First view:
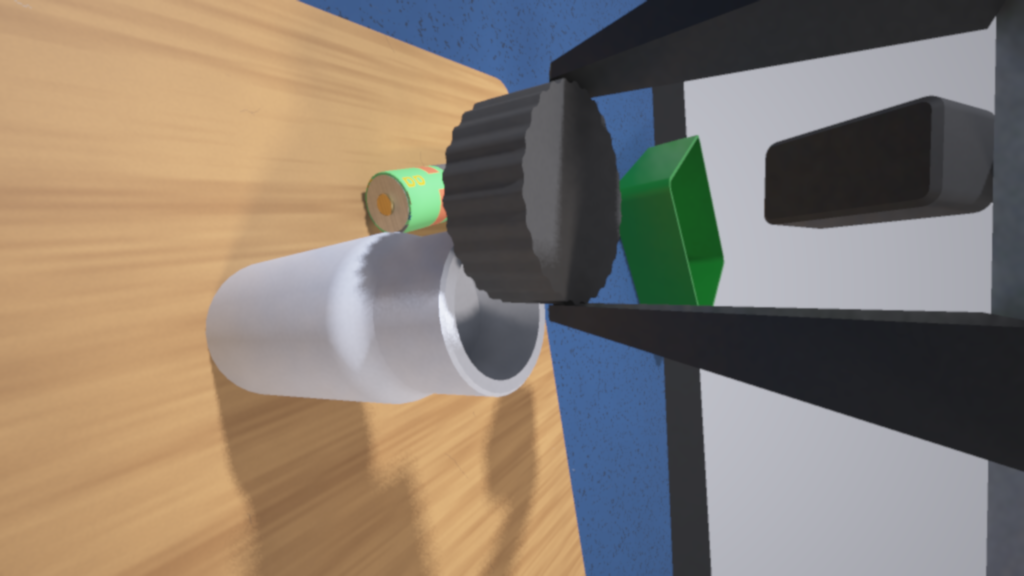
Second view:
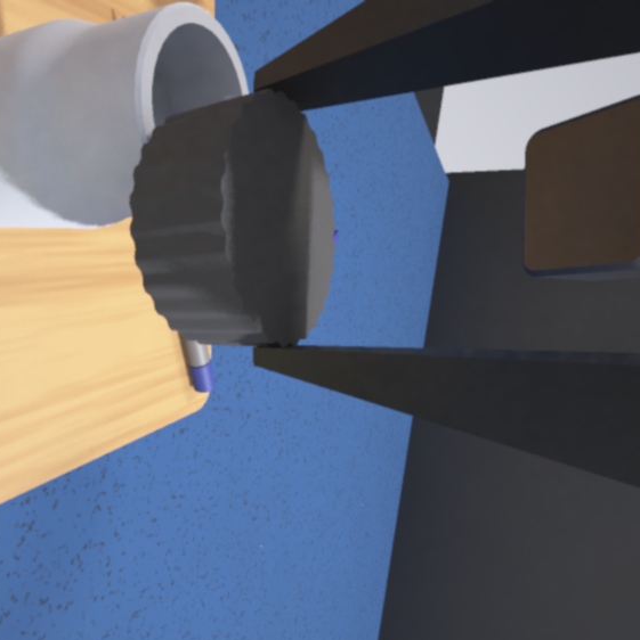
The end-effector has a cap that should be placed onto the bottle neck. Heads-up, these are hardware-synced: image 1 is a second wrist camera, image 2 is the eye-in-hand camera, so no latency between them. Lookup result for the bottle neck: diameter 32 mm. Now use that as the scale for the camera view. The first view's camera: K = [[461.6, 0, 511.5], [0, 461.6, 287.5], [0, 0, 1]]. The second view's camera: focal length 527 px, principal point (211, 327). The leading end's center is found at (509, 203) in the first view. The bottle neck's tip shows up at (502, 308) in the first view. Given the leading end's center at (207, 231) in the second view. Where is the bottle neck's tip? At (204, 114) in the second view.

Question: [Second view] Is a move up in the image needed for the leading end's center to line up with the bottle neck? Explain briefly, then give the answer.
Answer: Leading end at (207, 231), bottle neck at (204, 114)
Gap along the axis ≈ 3.1 mm
Pushed straight on, it lands at (191, 231)
Its miss has a component of 116.4 px down in the image
Scale that way ≈ 6.36 px/mm
Offset = 116.4 / 6.36 = 18.3 mm
Final answer: yes
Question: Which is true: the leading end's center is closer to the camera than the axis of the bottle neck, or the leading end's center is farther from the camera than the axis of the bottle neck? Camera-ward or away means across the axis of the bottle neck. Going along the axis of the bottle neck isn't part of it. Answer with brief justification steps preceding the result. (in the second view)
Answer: The second view: leading end at (207, 231), bottle neck at (204, 114)
The first view: leading end at (509, 203), bottle neck at (502, 308)
Let g be the gap along the axis, d the offset away from the second view's camera, and s the offset downward in the second view
s ≈ 18.3 mm
In the second view it looks -1.8 mm out along the axis: 0.83 g + 0.56 d - 0.07 s = -1.8
In the first view it looks 2.9 mm out along the axis: 0.81 g - 0.57 d - 0.15 s = 2.9
Solving: g = 3.1 mm, d = -5.5 mm
Final answer: closer
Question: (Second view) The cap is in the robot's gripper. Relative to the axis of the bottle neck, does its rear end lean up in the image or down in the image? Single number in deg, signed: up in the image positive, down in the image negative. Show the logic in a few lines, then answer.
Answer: Leading end at (207, 231)
10 mm back along its center line: (261, 225)
If it were straight, that would be at (261, 232)
The difference has a component of 6.8 px up in the image
At about 6.7 px/mm, that's 6.8 / 6.7 = 1.0 mm
Its rear end leans asin(1.0 / 10) = 6° that way, so its leading end points down in the image
Final answer: 6
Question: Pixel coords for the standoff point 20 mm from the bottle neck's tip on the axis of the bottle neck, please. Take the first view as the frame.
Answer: (602, 300)
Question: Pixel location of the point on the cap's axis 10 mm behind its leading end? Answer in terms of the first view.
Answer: (557, 198)
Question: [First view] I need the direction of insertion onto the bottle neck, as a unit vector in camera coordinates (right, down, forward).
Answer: [-0.82, 0.09, 0.57]
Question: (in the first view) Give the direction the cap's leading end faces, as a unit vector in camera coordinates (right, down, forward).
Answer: [-0.83, -0.01, 0.56]
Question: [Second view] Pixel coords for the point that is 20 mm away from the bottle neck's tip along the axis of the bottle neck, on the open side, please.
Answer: (319, 98)
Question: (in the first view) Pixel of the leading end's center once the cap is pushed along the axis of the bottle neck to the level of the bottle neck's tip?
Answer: (496, 206)
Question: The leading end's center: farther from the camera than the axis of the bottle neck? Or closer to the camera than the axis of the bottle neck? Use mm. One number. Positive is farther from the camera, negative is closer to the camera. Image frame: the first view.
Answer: 3.3
